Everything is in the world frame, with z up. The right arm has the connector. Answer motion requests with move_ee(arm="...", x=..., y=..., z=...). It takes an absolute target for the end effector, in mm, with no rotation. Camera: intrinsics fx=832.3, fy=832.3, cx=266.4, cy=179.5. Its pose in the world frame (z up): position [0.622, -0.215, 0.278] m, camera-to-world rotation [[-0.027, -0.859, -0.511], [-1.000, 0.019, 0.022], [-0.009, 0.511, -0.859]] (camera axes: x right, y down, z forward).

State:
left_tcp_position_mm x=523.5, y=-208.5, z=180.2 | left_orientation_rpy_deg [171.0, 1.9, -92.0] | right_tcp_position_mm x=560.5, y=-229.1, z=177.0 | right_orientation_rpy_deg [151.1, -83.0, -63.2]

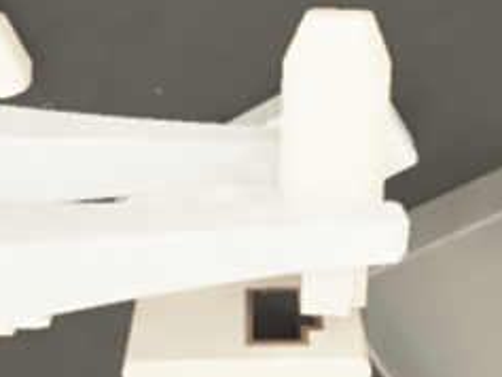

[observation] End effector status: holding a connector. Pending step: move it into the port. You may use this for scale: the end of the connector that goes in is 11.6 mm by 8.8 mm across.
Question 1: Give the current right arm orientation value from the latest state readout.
[151.1, -83.0, -63.2]

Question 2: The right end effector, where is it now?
x=560.5, y=-229.1, z=177.0

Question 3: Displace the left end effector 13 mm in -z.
move_ee(arm="left", x=523.5, y=-208.5, z=167.2)
